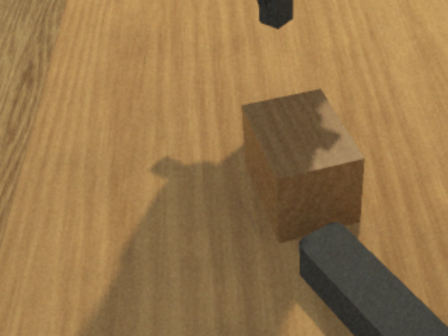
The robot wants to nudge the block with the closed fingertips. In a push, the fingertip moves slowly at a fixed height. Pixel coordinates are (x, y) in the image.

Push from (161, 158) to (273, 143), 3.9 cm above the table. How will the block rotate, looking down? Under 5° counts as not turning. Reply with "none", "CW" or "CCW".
none
